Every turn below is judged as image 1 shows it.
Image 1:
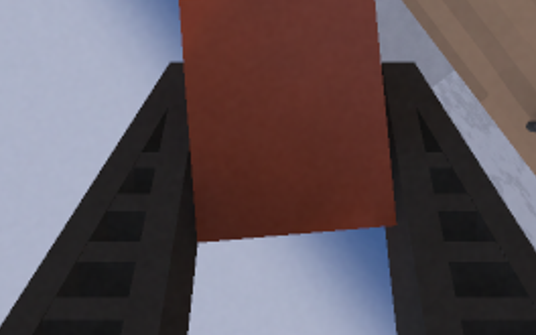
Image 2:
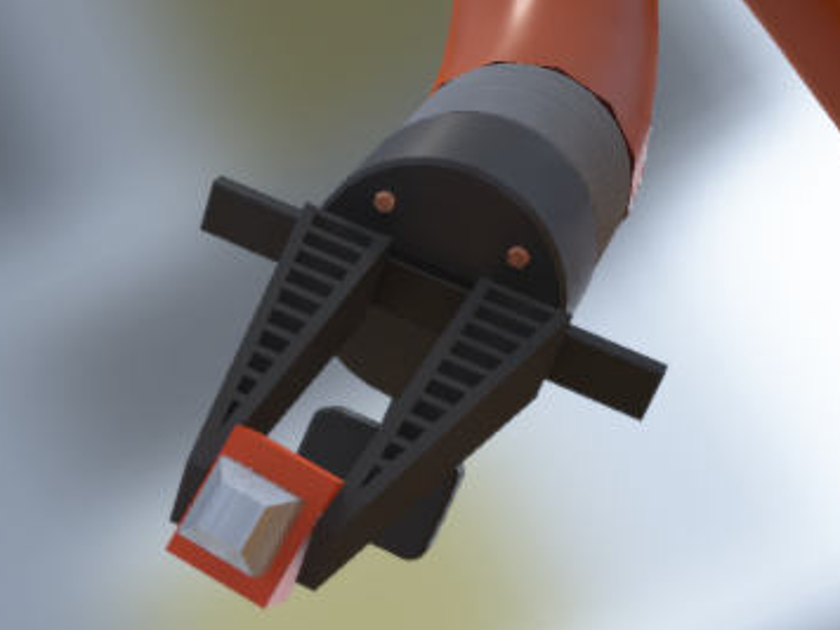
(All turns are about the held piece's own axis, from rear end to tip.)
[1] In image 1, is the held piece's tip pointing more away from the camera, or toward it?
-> Away
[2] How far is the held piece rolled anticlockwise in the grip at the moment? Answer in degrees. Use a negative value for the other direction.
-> +5
